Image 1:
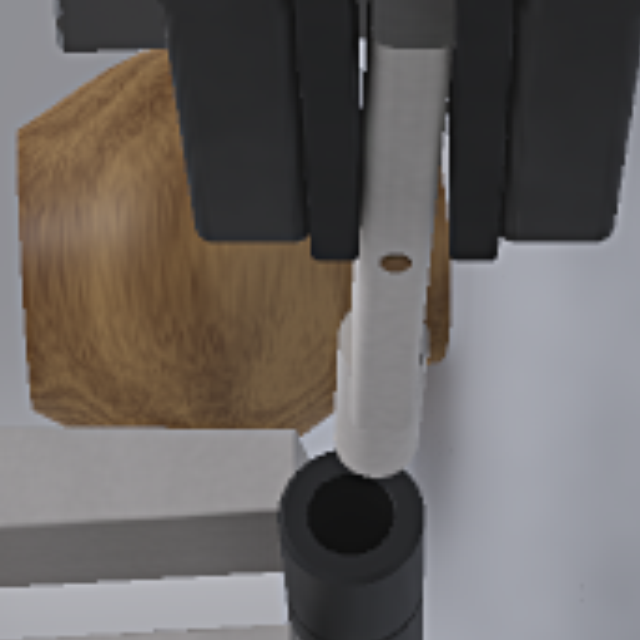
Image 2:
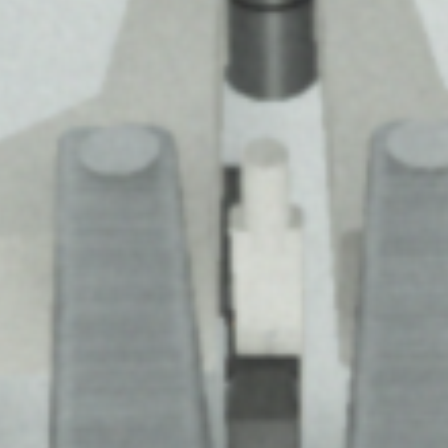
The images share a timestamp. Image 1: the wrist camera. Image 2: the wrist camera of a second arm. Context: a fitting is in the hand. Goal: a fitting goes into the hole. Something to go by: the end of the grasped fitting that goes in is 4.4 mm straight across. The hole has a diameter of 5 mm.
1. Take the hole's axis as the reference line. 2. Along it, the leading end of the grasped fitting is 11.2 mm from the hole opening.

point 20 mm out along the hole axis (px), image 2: (274, 231)
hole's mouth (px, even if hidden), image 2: (271, 71)
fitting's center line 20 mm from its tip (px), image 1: (390, 260)
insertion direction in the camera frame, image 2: [-0.02, -0.79, -0.62]
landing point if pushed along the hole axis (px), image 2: (263, 59)
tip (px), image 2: (265, 152)
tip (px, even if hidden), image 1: (375, 443)
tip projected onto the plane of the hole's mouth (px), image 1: (377, 525)
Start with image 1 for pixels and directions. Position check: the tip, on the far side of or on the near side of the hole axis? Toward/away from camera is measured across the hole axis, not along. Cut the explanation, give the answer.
near side
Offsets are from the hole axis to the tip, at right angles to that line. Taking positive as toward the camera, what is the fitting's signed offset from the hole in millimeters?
+0.8 mm
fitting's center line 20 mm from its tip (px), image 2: (269, 289)
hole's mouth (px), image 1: (351, 513)
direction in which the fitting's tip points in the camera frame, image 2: [-0.02, -0.76, -0.65]
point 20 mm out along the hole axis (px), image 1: (343, 357)
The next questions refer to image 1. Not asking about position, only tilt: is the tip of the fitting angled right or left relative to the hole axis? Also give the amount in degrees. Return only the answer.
3 degrees left
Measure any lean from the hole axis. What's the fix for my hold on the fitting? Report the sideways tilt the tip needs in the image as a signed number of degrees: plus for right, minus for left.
3°
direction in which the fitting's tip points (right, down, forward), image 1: [-0.04, 0.50, 0.87]
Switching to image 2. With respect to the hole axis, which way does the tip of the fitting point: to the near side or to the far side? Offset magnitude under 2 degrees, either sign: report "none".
near side
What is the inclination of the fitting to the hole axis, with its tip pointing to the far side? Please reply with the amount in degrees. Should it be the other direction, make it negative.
-3
